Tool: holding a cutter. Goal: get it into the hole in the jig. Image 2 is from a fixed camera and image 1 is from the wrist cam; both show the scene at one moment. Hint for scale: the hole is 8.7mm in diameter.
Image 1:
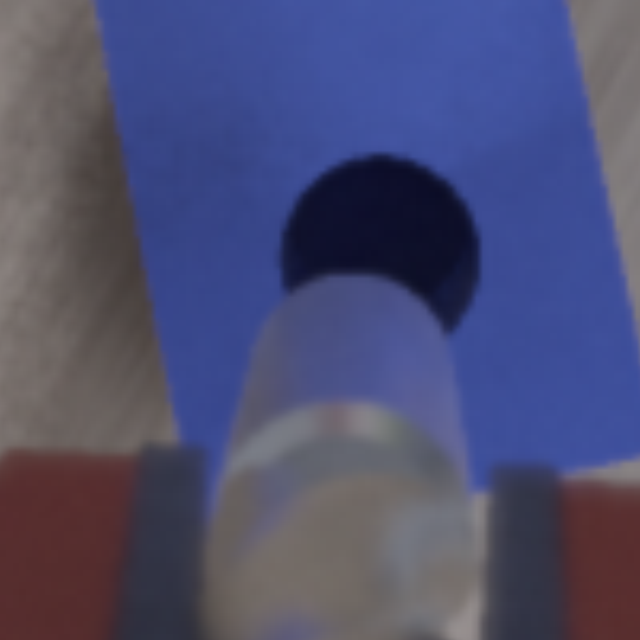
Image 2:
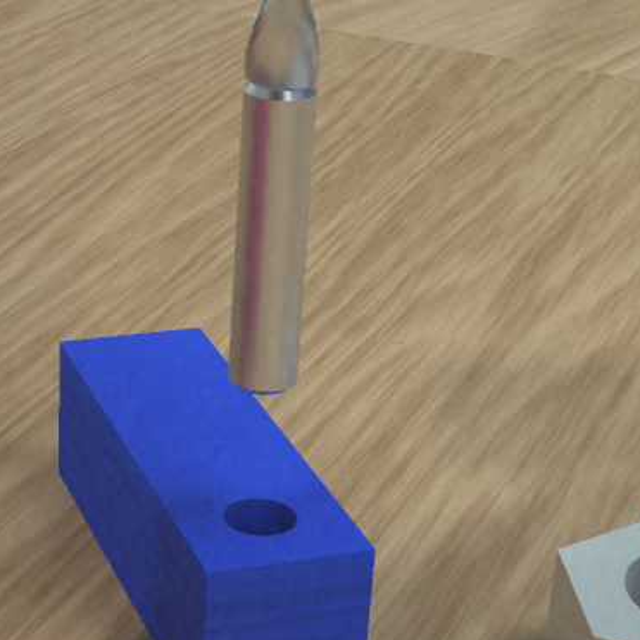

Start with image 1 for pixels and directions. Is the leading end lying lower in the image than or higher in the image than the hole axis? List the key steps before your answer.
Leading end at [351, 377], hole at [380, 258]
Gap along the axis ≈ 18.5 mm
Pushed straight in, it lands at [354, 316]
Its miss has a component of 58.1 px toward the bottom of the picture
Scale that way ≈ 24.3 px/mm
Offset = 58.1 / 24.3 = 2.4 mm
So: Lower
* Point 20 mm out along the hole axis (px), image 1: [380, 316]
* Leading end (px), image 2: [262, 382]
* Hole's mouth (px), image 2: [260, 516]
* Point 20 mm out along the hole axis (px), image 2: [269, 360]
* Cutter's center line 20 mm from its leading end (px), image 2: [272, 213]
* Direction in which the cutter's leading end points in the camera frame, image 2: [-0.04, 0.89, 0.45]
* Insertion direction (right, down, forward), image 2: [-0.04, 0.89, 0.45]
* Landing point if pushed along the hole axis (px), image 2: [253, 527]
